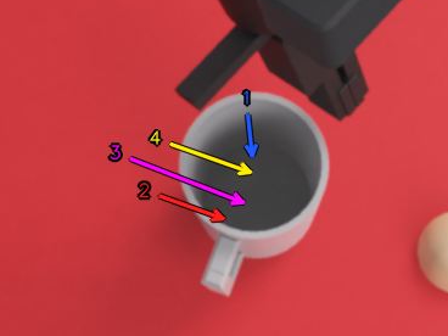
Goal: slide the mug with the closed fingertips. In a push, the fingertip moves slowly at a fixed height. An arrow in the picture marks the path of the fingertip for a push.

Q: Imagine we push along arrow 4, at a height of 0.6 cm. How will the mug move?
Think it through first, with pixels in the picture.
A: The push goes from (171, 144) to (250, 172).
In the picture, it goes mostly right.
The center of mass is at (252, 195). Projected to the push's height, it's at (253, 206).
The push's line passes above the center of mass.
Pushing right, above the center of mass, turns it clockwise.
Answer: It slides, and turns clockwise by about 20° (seen from above).
